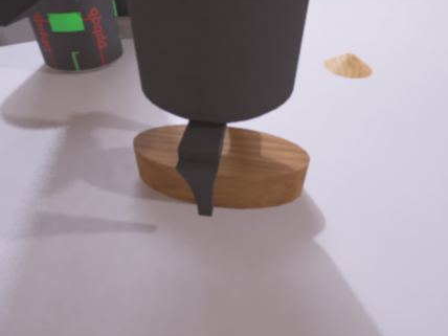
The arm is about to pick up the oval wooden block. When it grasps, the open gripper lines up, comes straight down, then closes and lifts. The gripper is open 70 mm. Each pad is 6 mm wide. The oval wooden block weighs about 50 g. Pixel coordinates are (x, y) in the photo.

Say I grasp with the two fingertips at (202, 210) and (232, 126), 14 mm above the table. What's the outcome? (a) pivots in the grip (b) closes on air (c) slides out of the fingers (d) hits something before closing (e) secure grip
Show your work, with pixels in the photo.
Way in: clear.
The fingers overlap it by 11 mm from their tips.
Width at the pads: 41 mm
Once gripped, the pads press on it head-on.
Weight: about 50 g
Center of mass: (219, 164), 1 mm horizontally from the middle of where it's gripped
The pads can hold that.
Answer: e
